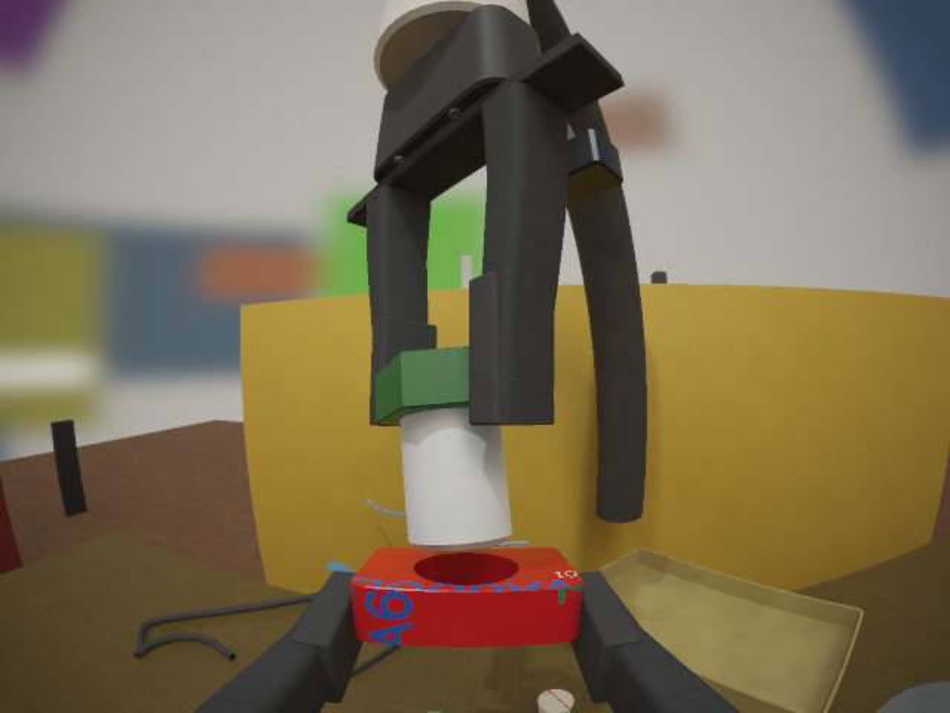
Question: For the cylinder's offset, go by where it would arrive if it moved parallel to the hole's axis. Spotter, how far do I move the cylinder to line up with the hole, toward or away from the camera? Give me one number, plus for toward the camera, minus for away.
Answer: -6.1 mm

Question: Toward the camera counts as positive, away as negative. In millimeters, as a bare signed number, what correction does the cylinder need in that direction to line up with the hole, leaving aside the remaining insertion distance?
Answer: -6.1

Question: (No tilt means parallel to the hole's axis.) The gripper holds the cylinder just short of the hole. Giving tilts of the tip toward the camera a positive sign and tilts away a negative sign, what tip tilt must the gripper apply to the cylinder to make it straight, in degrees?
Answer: -8°

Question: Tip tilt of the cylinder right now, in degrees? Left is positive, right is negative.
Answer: -5°

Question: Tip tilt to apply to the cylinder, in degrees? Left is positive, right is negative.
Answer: +5°

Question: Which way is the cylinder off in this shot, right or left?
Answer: It's off to the left.
